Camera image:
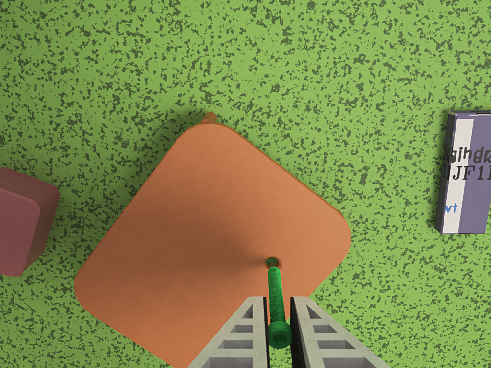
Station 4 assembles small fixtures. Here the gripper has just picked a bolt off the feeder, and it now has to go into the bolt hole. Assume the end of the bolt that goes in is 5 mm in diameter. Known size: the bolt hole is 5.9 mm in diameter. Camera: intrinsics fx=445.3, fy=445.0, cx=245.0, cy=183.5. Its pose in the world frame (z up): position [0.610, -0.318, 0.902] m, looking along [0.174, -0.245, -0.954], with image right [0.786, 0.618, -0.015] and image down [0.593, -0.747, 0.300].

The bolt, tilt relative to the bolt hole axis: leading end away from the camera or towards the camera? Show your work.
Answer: Leading end at (273, 271)
30 mm back along its center line: (278, 321)
If it were straight, that would be at (278, 318)
The difference has a component of 3.1 px away from the camera
At about 2.72 px/mm, that's 3.1 / 2.72 = 1.1 mm
Its rear end leans asin(1.1 / 30) = 2° that way, so its leading end points towards the camera
Answer: Towards
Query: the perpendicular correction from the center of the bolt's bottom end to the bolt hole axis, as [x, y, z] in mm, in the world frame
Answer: [0.3, -0.9, 0.0]
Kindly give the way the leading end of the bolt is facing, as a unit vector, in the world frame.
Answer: [-0.02, 0.03, -1.00]
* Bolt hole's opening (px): (272, 264)
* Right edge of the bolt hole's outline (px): (279, 264)
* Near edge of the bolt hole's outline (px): (271, 258)
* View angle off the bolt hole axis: 28 deg
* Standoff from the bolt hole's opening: 7.4 mm
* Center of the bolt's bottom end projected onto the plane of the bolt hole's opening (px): (272, 262)
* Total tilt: 2 deg
